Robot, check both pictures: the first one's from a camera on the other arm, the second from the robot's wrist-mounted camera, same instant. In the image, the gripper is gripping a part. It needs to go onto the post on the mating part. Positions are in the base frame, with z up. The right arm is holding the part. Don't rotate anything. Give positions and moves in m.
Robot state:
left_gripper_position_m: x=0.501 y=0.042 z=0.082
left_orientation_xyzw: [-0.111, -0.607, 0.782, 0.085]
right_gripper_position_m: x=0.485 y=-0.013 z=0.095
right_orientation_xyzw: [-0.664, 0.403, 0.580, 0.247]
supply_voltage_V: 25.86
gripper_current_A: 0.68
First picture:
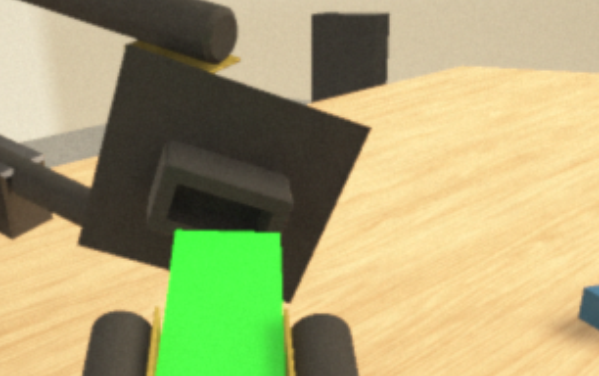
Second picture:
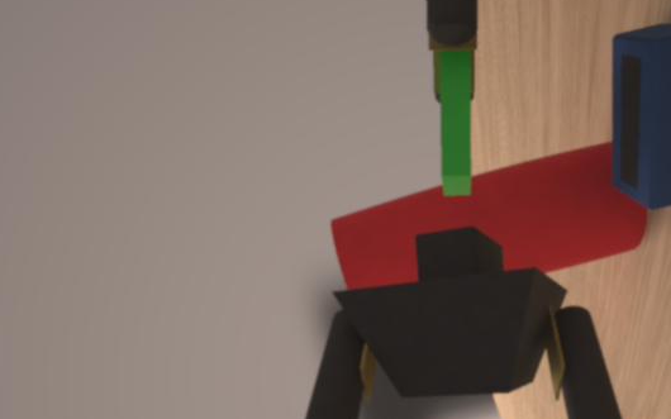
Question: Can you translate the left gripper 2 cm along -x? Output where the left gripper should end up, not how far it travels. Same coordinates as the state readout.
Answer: x=0.481 y=0.042 z=0.082
